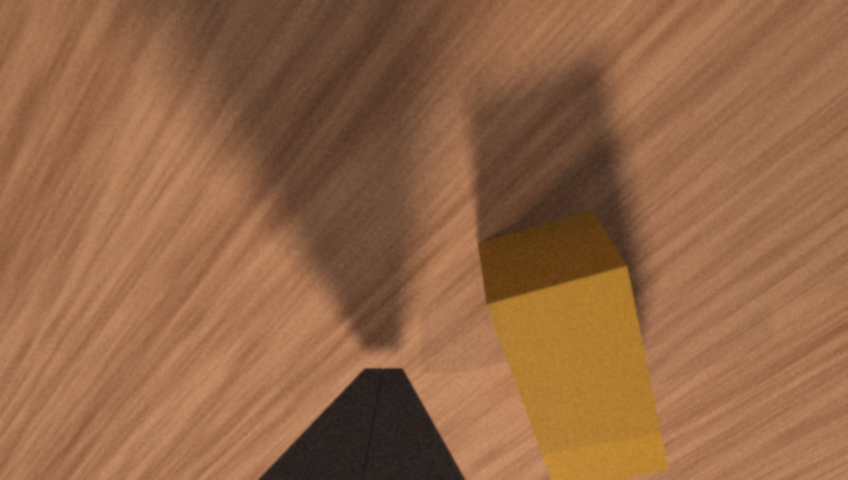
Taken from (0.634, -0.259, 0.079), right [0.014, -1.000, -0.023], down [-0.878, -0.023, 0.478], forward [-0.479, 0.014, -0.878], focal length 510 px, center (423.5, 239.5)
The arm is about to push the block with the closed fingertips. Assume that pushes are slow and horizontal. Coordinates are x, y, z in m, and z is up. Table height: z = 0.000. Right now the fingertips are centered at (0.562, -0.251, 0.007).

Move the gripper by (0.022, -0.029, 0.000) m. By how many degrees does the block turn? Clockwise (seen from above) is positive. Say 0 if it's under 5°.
20

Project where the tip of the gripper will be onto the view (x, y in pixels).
(552, 301)

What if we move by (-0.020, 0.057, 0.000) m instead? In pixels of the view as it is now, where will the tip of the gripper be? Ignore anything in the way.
(121, 456)
